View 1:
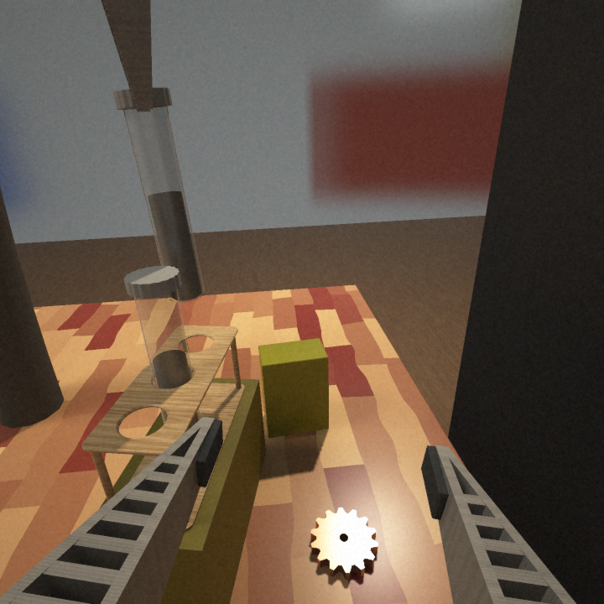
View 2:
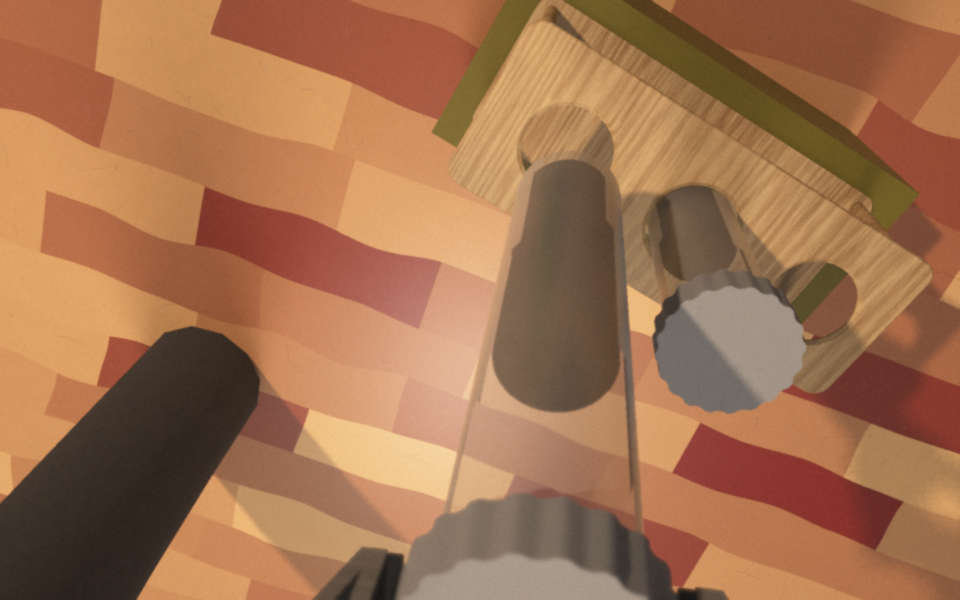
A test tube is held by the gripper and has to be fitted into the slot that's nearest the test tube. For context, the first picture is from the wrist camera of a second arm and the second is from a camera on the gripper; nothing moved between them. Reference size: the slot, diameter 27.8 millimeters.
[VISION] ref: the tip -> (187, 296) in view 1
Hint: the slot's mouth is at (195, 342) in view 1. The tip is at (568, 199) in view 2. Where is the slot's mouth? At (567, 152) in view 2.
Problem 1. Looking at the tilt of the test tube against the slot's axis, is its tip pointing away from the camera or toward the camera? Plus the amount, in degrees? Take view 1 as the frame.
0.0 degrees
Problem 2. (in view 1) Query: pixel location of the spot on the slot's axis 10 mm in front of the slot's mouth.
(193, 331)
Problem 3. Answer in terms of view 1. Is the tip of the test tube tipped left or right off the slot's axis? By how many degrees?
right, 2.6 degrees
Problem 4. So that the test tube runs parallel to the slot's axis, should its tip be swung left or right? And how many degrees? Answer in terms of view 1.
left, 2.6 degrees
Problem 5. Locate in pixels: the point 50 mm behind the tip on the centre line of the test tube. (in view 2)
(560, 291)
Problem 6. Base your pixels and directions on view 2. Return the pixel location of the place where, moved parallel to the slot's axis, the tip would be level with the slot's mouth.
(571, 153)
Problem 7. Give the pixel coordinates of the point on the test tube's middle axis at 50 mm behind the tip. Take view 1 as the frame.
(173, 231)
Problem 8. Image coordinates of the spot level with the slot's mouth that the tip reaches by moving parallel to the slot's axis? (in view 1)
(195, 343)
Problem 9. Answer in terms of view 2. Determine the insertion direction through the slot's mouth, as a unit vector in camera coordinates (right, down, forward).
[0.12, -0.44, 0.89]
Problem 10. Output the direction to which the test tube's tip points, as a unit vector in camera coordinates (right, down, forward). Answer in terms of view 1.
[0.08, 0.90, 0.44]
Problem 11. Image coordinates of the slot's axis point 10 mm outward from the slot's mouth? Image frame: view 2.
(566, 162)
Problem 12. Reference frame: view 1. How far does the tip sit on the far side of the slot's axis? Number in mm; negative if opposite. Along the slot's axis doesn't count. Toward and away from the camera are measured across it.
-1
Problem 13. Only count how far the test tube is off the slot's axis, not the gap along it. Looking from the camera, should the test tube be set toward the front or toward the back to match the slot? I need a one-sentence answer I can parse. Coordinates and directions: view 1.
It should be set toward the back.
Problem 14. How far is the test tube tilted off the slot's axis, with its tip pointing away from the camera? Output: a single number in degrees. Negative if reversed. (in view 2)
-2.6
